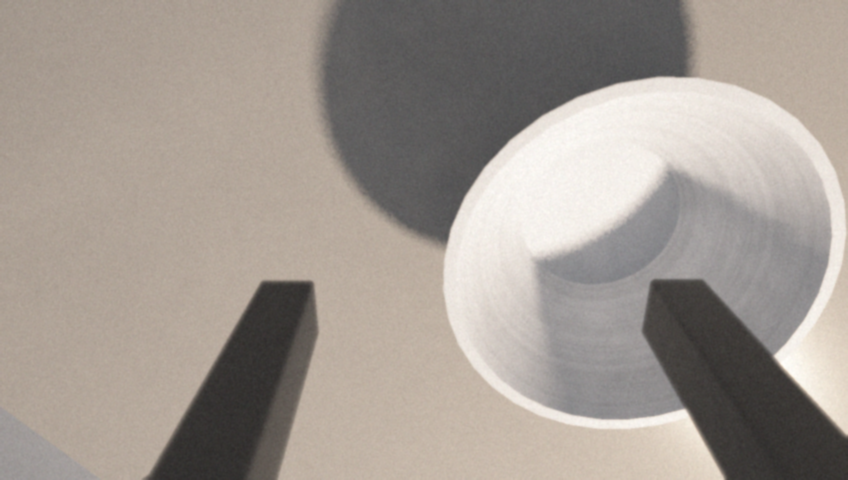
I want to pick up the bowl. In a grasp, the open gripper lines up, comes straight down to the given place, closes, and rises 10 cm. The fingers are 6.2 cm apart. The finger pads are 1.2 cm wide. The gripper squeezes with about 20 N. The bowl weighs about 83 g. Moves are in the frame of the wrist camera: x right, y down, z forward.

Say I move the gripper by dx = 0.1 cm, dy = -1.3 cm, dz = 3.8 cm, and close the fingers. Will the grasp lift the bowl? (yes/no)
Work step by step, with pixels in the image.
Open fingertips: (346, 241) and (593, 240)
Their height above the table: 5.6 cm
Way in: clear.
Between the pads: nothing. They close 1.0 cm short of it.
Answer: no

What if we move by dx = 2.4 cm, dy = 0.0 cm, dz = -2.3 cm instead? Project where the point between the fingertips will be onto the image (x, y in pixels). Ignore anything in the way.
(657, 325)

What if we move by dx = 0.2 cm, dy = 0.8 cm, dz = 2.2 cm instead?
(480, 332)

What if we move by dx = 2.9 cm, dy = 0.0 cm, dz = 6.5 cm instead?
(557, 283)

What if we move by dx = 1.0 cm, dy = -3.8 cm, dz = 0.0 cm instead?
(533, 106)
